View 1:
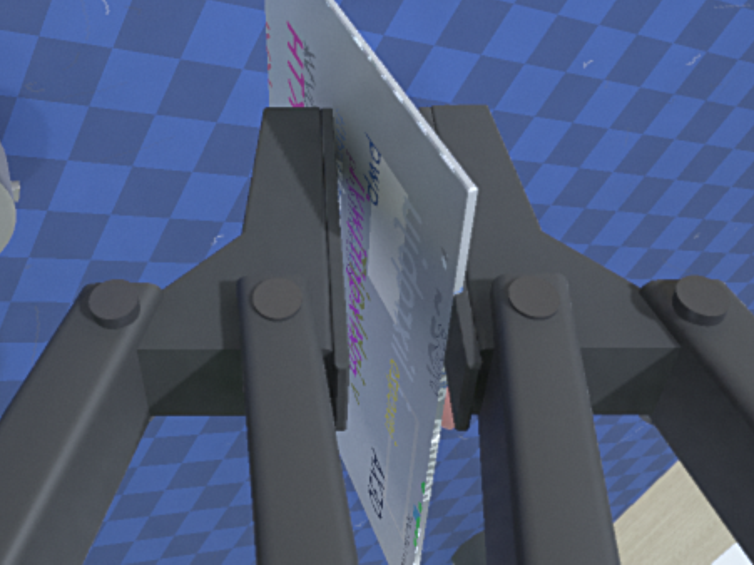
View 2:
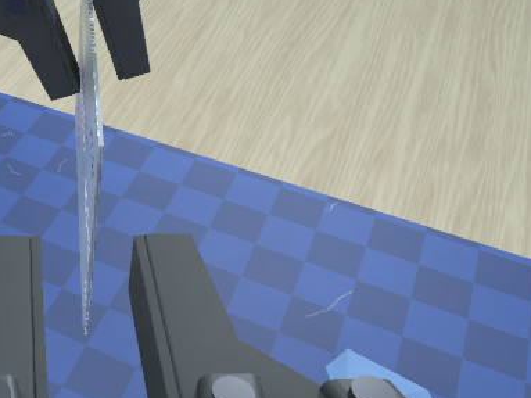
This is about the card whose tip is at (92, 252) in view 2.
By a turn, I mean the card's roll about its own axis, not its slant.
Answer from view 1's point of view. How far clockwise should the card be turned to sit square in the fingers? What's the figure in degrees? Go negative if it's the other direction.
20
